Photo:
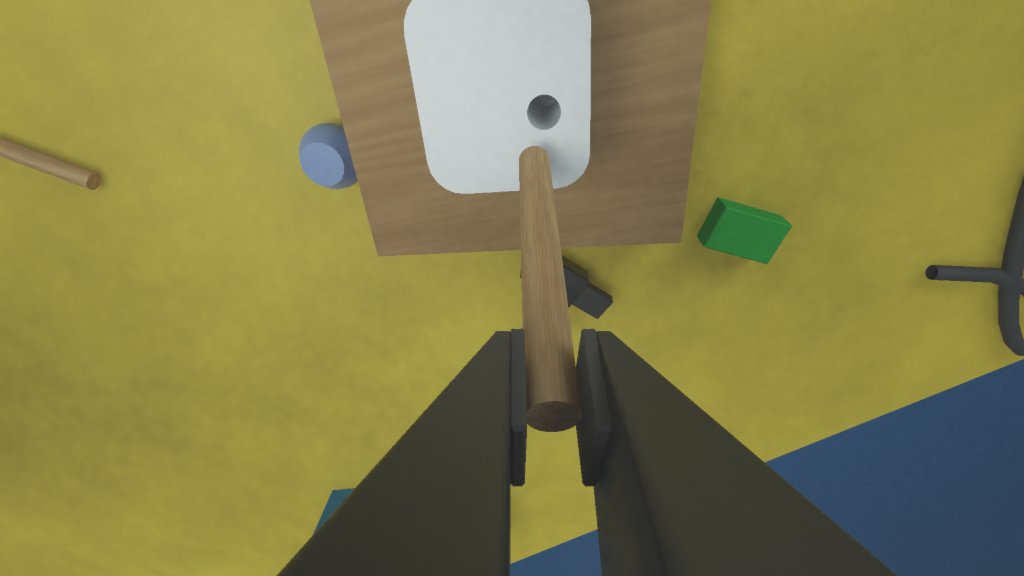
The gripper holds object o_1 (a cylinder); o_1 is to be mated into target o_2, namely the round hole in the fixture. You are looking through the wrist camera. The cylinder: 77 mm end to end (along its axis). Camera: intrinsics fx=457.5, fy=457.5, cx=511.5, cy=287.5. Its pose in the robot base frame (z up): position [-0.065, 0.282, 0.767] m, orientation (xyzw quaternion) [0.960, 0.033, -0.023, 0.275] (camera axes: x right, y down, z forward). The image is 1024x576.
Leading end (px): (534,160)
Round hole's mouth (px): (543,112)
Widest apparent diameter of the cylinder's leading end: 31 px
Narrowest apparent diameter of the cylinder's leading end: 28 px
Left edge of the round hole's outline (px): (527,112)
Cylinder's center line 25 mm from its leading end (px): (537,212)
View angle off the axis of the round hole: 11°
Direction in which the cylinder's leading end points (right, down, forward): [0.00, -0.68, 0.73]
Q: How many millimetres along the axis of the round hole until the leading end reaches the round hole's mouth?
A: Unclear from nearly end-on: probably 4 to 18 mm. A side view would help.
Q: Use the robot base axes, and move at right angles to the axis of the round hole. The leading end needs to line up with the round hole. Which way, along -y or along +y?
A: +y
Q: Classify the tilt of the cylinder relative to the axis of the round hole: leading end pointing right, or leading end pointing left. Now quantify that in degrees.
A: 4° left
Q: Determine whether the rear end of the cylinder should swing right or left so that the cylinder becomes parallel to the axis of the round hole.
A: Left
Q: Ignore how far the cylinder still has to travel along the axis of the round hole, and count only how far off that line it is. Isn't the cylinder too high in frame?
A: No
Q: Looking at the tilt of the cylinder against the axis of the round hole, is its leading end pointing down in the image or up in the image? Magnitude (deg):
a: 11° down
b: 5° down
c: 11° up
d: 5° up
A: c
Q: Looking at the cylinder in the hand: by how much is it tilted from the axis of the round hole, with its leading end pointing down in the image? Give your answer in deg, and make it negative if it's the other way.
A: -11
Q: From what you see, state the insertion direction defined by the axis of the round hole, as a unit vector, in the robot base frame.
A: [0.00, 0.00, -1.00]
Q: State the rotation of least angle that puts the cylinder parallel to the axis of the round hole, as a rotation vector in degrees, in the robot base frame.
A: [-11, -4, 0]
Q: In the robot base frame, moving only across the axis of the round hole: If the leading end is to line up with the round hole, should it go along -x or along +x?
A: +x
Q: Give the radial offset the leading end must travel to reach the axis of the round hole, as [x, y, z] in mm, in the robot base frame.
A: [1.7, 10.9, 0.0]
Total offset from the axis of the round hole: 11.1 mm
